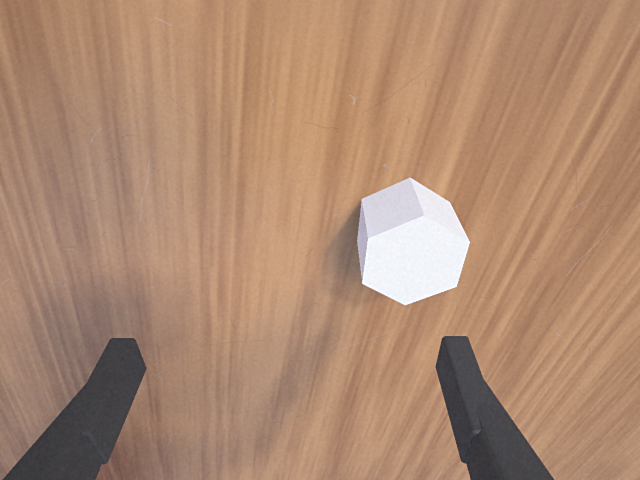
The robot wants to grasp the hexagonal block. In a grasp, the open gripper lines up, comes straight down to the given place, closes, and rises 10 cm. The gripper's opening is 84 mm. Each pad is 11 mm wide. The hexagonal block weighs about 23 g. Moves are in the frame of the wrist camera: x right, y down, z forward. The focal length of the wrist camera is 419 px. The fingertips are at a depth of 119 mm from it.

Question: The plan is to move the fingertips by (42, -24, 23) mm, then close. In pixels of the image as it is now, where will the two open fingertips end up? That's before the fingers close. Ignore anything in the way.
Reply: (294, 265) and (543, 263)

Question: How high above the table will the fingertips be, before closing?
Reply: 27 mm

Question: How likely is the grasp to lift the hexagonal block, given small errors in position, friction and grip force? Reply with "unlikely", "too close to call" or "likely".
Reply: too close to call
